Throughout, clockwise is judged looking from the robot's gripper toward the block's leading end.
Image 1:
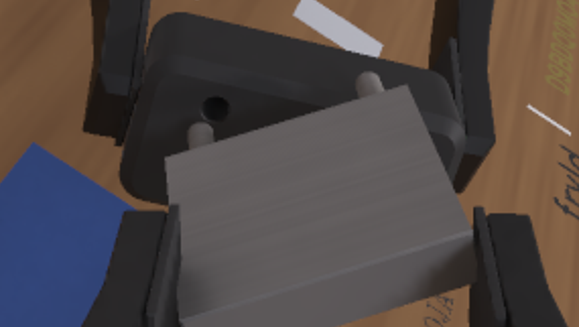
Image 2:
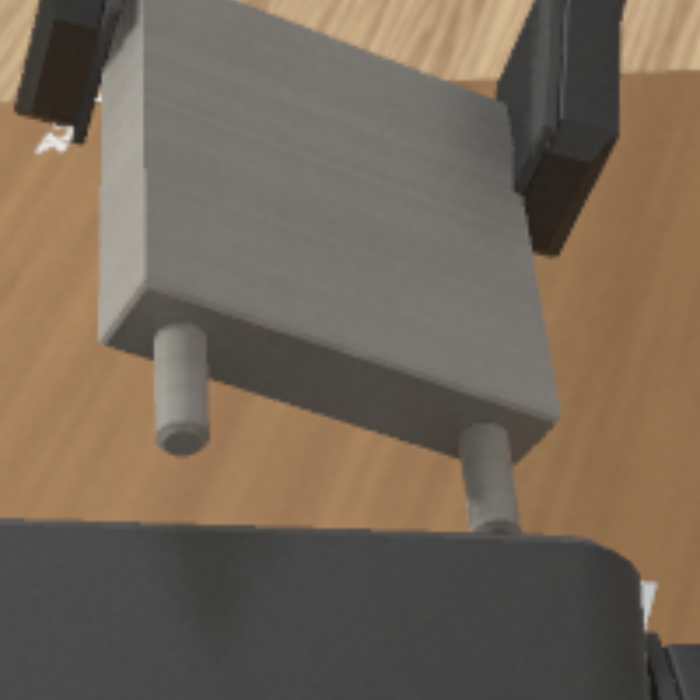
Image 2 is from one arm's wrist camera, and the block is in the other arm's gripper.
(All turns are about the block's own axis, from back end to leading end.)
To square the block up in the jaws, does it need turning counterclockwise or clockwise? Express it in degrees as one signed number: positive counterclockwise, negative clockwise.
-14
